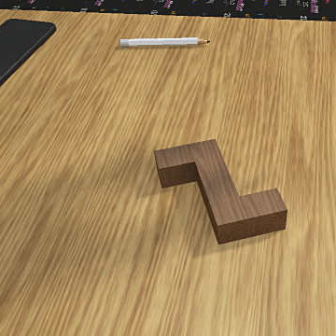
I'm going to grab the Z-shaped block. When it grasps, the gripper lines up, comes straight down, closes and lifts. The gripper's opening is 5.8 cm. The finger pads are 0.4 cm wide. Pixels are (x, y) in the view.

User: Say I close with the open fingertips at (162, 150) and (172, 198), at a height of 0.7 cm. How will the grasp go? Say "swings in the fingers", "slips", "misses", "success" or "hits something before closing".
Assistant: success
